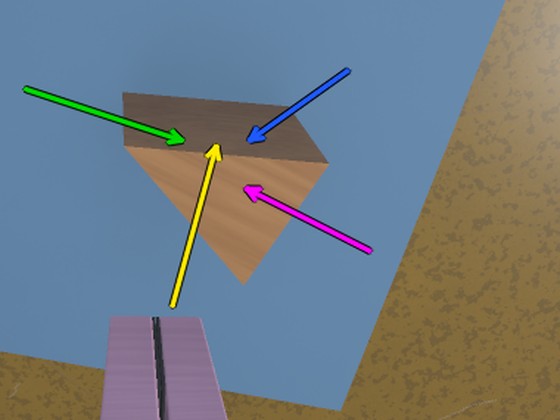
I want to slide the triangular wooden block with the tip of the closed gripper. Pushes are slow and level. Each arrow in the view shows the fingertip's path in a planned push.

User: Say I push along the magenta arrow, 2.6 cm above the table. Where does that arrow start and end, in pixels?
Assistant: From [369, 250] to [247, 188]

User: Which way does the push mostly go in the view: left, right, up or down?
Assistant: left

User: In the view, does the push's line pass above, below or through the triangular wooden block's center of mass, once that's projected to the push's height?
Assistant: Through it

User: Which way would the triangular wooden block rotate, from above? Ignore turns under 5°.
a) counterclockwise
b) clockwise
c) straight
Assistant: c
